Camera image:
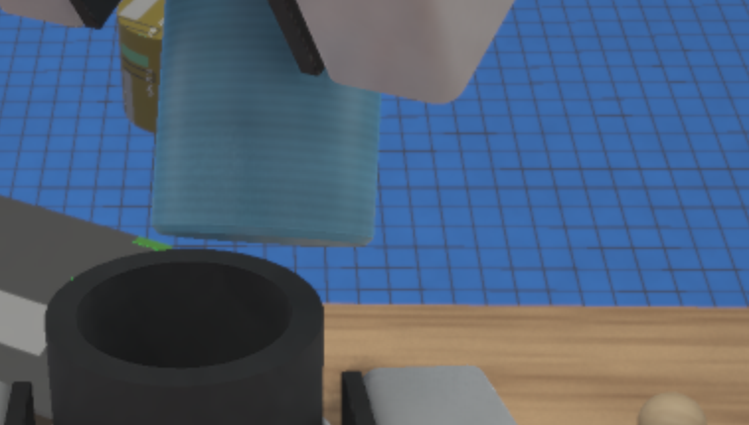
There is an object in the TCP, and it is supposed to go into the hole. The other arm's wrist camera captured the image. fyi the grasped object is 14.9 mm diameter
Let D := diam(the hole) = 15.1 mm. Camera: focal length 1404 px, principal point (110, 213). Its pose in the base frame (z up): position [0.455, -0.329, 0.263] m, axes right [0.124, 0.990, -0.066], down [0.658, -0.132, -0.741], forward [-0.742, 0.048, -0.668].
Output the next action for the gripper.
Tilt the object's tail end 5 deg left and 29 deg to the near side, pivoting on its leading end. Shift the object 0.5 cm left and 0.1 cm to the far side. Then slide it straight in.
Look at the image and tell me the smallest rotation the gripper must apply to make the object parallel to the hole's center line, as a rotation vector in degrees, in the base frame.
[9, 27, 2]
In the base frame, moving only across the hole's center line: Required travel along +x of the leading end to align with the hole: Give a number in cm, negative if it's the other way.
-0.2
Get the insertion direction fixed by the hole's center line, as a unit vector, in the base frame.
[0.29, -0.04, -0.96]
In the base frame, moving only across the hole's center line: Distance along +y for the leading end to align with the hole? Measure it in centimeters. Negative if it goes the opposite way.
-0.5
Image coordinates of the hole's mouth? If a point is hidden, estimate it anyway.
(183, 311)
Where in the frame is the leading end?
(261, 239)
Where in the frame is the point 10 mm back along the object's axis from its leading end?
(269, 92)
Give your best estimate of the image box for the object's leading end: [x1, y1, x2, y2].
[158, 232, 365, 246]
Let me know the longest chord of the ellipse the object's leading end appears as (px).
207 px
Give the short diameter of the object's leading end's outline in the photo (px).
8 px
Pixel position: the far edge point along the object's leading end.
(254, 243)
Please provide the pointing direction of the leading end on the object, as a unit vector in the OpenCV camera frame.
[-0.06, 1.00, -0.05]
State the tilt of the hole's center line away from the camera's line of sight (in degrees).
61 deg
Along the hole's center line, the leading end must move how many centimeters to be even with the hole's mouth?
0.6 cm
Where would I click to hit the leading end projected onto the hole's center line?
(180, 235)
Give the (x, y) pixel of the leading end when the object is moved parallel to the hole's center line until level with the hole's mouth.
(261, 316)
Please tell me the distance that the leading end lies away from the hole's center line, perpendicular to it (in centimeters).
0.6 cm
